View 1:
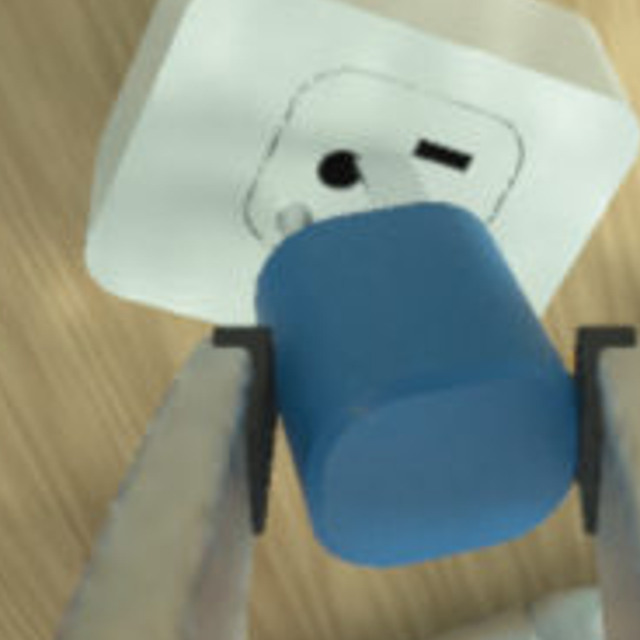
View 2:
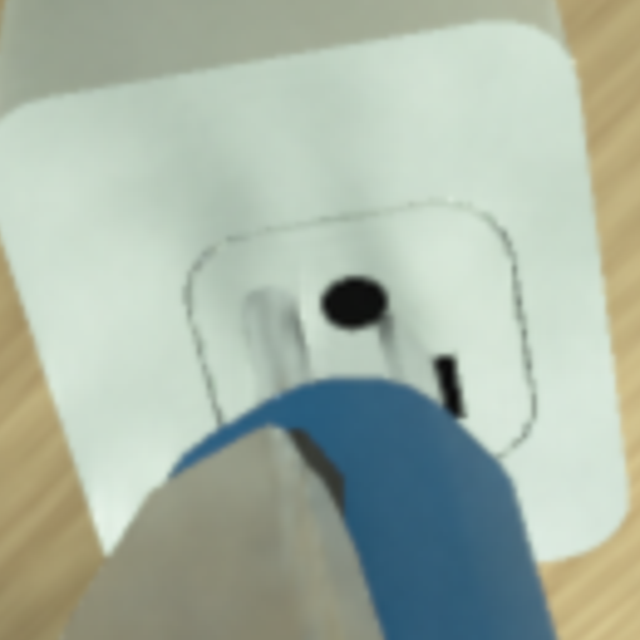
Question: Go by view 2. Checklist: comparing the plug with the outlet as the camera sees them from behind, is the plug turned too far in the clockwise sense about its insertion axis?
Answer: No

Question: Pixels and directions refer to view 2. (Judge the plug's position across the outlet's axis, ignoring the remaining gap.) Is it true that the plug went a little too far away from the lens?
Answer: No

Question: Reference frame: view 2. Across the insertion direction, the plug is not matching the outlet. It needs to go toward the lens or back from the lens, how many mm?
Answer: Back from the lens, 4 mm.

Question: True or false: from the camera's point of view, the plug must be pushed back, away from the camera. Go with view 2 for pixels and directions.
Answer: True

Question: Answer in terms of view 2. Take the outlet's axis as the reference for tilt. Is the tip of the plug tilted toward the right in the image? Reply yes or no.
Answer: no

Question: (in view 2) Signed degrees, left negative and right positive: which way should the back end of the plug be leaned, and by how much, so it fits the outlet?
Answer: -5°

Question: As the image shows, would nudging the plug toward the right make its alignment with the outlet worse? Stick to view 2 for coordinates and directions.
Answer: No

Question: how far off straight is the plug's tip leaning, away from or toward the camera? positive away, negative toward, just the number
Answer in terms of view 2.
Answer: -7°

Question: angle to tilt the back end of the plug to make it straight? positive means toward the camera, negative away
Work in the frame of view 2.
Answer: +7°
